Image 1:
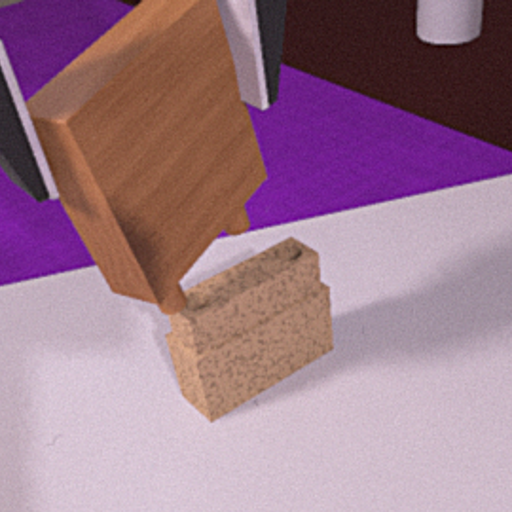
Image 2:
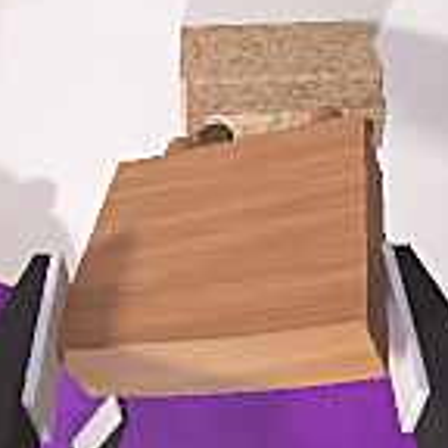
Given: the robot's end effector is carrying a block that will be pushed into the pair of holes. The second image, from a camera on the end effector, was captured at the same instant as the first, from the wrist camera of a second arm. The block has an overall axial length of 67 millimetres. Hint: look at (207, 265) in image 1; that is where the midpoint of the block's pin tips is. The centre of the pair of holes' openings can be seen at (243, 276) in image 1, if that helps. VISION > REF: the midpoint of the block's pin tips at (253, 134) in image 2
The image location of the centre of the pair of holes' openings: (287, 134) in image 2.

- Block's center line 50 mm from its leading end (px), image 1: (144, 115)
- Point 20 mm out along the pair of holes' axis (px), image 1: (234, 219)
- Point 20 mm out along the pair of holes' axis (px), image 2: (296, 187)
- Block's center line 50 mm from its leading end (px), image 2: (224, 295)
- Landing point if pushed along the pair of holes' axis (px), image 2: (251, 119)
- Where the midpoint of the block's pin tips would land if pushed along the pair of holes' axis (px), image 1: (210, 281)
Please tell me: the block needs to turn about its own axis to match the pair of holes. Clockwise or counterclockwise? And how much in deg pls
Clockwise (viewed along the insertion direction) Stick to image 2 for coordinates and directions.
Clockwise, 20 degrees
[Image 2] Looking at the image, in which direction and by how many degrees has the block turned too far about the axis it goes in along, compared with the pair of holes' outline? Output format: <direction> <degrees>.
counterclockwise 20
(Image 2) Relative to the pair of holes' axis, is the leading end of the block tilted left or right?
Right
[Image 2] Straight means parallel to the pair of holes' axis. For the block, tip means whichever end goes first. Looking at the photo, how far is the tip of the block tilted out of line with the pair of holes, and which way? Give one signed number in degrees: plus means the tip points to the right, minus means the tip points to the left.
10°
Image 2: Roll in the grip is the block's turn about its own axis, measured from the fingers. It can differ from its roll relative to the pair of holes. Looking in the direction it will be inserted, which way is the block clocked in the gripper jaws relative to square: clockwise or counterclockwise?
Counterclockwise
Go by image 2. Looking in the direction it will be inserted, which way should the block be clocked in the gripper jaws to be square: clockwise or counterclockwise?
Clockwise
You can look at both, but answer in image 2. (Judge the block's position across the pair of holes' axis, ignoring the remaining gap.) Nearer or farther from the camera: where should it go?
farther
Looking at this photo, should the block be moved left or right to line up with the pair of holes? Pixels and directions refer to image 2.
It should be moved right.
